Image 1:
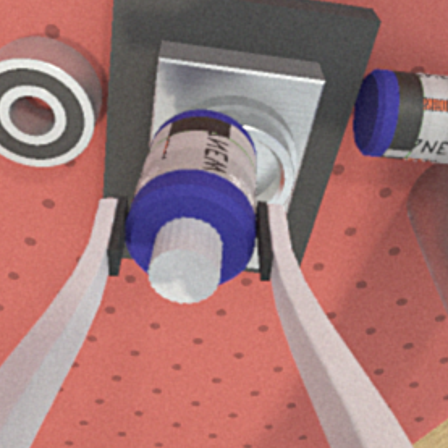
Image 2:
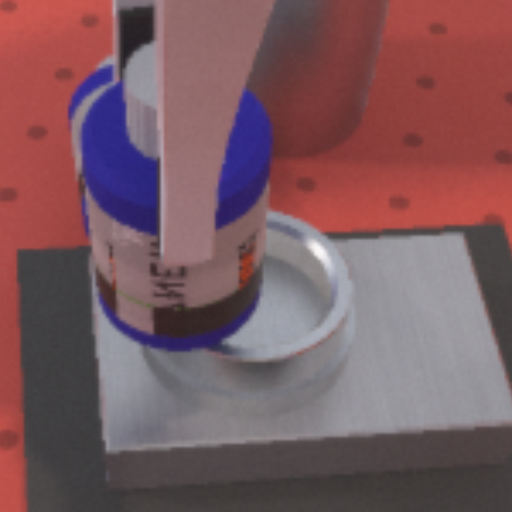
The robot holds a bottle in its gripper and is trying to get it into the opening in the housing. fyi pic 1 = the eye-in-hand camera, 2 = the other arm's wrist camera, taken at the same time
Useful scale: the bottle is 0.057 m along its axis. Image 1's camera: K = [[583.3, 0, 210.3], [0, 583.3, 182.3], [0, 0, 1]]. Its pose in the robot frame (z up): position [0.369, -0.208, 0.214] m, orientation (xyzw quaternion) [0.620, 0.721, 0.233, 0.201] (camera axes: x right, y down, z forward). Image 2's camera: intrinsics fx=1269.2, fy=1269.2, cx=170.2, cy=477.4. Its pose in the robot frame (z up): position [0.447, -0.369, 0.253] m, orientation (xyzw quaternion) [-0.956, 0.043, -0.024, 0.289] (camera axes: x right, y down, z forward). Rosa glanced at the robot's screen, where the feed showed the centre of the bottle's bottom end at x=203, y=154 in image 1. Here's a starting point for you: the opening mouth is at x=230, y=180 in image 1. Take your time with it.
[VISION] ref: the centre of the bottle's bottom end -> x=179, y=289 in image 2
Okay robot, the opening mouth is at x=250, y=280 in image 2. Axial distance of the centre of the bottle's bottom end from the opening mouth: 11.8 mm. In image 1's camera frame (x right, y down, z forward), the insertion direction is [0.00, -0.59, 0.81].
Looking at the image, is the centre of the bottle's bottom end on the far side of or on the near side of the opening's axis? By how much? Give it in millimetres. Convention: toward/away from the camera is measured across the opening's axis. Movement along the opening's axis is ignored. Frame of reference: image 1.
near side, 19 mm

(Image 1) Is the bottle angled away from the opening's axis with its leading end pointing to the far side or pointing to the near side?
far side

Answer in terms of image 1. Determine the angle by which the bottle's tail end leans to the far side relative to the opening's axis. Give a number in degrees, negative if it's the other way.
-3

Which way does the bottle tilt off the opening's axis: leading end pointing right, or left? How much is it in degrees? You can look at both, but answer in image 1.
right, 4°

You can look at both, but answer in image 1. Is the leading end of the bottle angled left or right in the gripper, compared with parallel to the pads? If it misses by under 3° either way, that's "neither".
right
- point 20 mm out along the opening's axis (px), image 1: x=232, y=217
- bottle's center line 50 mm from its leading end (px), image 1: x=187, y=256
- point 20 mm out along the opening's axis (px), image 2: x=257, y=213
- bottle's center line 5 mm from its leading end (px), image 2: x=178, y=274
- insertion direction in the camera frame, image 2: [-0.02, 0.55, 0.83]
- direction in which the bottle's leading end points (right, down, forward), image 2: [0.02, 0.48, 0.87]
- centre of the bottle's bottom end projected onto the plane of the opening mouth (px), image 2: x=177, y=327
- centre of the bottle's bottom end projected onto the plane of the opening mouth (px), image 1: x=203, y=135
